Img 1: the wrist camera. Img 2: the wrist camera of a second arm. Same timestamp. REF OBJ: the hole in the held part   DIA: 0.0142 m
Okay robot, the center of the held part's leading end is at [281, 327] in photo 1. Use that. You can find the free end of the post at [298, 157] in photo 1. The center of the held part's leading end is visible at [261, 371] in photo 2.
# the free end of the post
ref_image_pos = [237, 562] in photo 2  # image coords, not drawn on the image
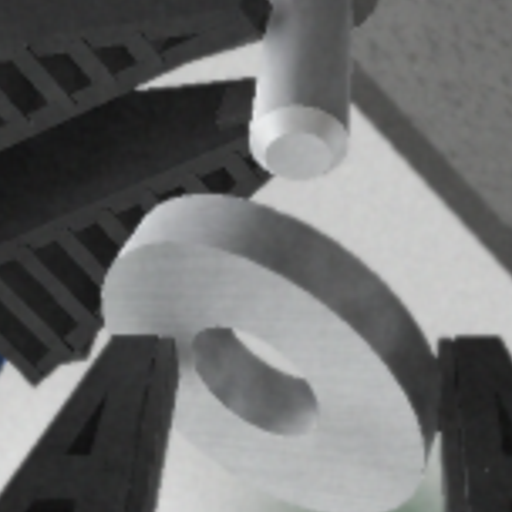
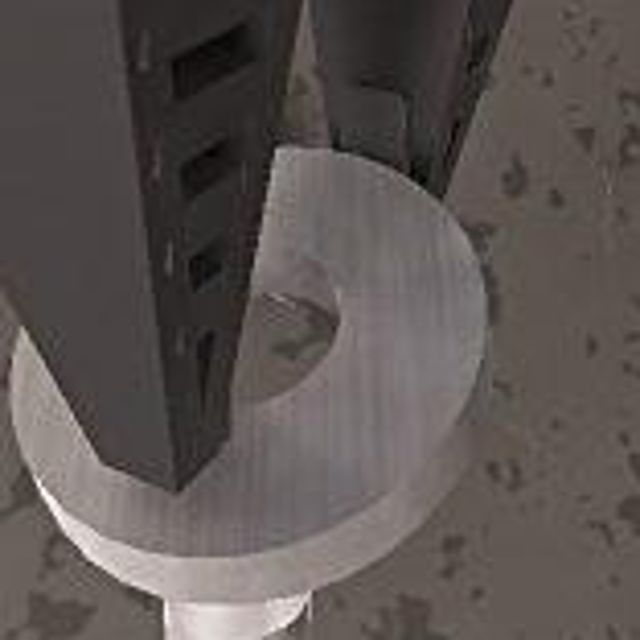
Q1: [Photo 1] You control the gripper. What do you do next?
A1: Tilt the held part's tail end 22° right and 3° to the near side, pivoting on its leading end. Shift the held part 2.7 mm to the near side. Then guide it straight on.
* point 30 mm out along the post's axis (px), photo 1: [276, 430]
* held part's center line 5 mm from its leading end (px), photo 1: [257, 373]
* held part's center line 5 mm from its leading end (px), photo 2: [248, 328]
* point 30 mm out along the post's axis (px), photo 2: [235, 222]
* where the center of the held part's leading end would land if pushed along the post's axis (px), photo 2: [262, 579]
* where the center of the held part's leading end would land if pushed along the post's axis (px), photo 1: [294, 173]

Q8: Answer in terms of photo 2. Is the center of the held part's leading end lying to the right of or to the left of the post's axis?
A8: right

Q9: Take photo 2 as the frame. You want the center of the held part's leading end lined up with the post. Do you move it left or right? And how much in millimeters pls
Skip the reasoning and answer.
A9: left, 1.9 mm
